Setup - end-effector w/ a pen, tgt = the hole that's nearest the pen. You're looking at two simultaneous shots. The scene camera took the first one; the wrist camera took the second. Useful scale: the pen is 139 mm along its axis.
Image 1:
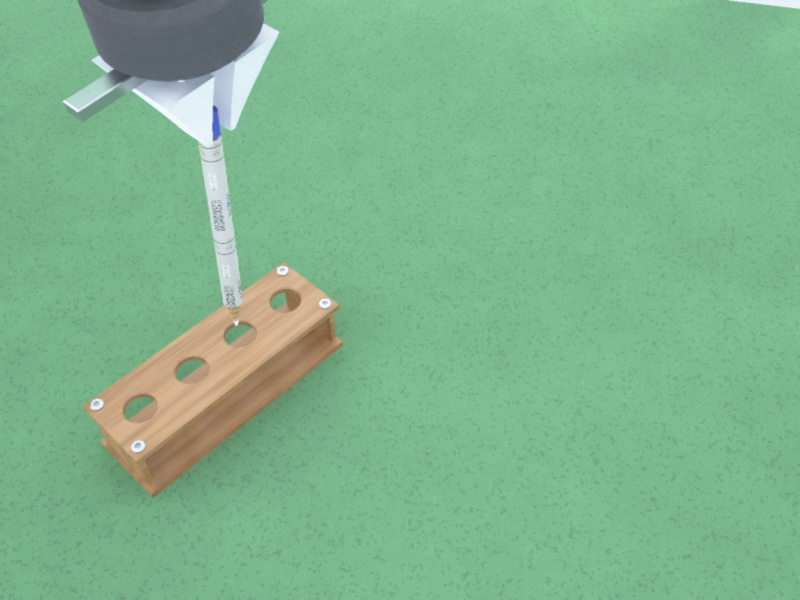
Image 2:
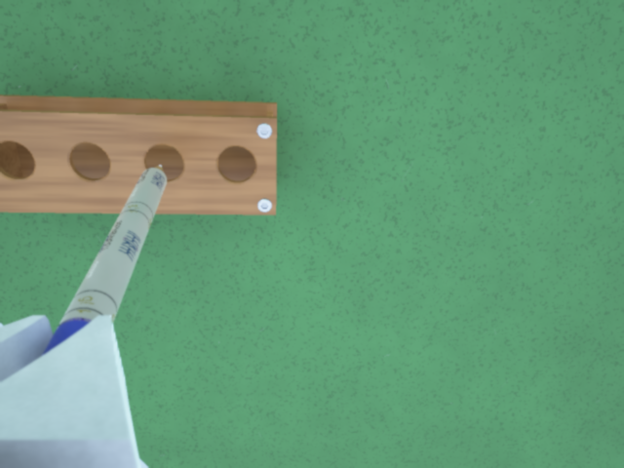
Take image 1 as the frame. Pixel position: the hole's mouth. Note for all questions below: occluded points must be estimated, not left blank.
[239, 333]
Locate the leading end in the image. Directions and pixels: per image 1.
[236, 325]
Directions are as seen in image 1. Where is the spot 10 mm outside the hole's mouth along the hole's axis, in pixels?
[236, 322]
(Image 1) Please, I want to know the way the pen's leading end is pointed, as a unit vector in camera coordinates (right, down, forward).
[-0.03, 0.69, 0.72]
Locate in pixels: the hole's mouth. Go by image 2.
[163, 164]
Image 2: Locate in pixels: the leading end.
[160, 166]
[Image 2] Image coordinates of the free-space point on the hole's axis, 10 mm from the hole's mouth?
[159, 170]
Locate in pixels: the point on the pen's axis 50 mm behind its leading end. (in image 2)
[140, 207]
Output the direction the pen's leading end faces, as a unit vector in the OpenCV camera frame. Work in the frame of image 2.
[-0.14, -0.42, 0.89]
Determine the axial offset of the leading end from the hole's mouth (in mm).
6.3 mm
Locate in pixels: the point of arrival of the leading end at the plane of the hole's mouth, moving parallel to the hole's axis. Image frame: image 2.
[163, 161]
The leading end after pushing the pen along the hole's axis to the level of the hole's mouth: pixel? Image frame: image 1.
[238, 332]
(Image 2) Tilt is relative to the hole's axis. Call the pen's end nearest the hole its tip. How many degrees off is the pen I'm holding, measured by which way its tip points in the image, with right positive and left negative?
-4.5°
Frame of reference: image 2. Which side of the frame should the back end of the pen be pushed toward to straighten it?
Left
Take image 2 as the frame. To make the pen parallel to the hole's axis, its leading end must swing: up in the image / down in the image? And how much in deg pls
up, 0.5 degrees
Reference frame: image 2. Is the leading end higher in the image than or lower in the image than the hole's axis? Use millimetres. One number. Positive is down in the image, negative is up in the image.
-1.1
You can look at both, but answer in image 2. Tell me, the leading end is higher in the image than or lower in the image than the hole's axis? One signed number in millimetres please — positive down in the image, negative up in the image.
-1.1
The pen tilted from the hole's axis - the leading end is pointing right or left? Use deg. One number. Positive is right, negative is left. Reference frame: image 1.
-3.6
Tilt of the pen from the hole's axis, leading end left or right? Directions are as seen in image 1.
left
